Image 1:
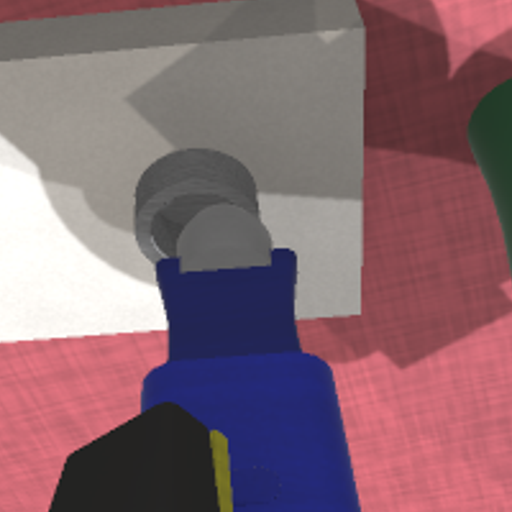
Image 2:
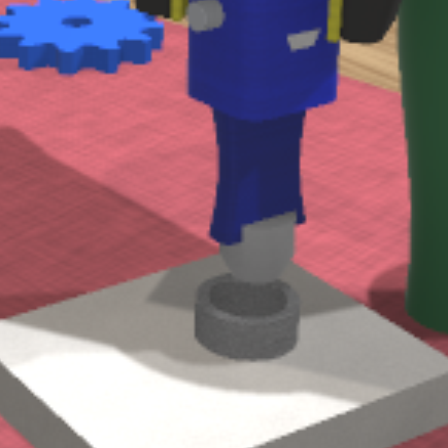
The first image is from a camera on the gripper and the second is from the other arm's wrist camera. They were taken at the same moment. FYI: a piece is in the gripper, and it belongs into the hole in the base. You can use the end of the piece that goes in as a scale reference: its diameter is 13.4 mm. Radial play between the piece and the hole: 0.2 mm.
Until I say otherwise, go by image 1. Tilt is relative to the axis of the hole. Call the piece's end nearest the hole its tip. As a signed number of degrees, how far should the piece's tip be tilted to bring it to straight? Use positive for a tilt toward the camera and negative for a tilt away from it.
+3°
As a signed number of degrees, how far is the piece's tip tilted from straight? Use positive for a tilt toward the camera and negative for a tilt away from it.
-3°
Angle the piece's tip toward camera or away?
toward
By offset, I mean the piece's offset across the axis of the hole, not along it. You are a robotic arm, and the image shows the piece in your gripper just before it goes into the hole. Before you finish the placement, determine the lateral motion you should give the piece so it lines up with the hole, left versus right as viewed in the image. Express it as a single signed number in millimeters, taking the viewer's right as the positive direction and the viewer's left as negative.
-3.6 mm
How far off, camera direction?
2.5 mm too close to the camera.
